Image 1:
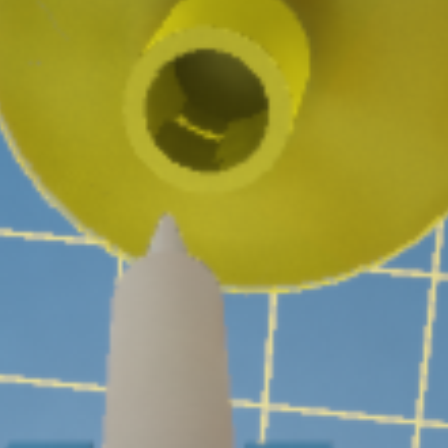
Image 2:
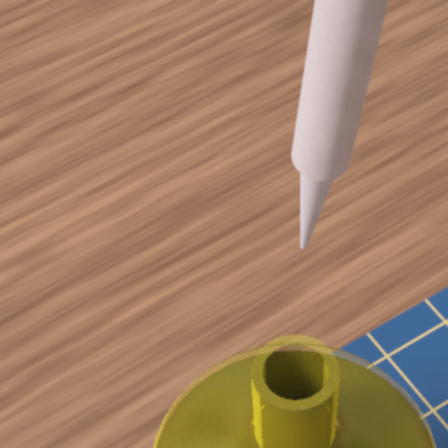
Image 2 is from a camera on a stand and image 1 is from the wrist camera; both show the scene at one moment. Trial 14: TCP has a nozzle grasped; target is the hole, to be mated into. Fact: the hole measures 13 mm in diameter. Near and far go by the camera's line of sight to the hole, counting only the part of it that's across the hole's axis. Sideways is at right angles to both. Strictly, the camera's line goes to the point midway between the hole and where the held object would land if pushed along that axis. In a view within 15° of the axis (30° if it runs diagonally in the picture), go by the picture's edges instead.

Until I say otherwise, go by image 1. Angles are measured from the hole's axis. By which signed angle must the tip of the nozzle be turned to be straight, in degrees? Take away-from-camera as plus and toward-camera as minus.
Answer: -4°
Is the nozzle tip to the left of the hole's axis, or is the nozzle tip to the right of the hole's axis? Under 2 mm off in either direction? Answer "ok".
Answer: ok
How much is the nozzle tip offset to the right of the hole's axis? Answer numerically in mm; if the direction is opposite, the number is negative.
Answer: +1
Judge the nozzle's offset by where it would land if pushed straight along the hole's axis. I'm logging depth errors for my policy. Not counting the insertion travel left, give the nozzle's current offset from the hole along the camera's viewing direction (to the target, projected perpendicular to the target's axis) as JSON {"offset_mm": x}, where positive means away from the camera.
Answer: {"offset_mm": -1}
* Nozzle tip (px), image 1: [167, 220]
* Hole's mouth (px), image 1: [206, 111]
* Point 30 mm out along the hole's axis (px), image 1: [167, 191]
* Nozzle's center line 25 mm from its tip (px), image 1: [167, 310]
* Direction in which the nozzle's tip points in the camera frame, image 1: [0.00, -0.37, 0.93]
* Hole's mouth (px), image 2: [295, 371]
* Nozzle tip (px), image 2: [303, 246]
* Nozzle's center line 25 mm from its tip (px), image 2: [322, 149]
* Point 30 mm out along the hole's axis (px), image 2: [295, 280]
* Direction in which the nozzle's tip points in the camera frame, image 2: [-0.11, 0.44, 0.89]
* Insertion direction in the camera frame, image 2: [-0.02, 0.53, 0.85]
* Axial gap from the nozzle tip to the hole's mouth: 40 mm
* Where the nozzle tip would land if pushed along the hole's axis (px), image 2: [301, 375]
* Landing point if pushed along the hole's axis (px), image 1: [221, 108]
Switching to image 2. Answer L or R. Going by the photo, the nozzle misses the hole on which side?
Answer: R
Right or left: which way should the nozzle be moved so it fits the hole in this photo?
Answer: left
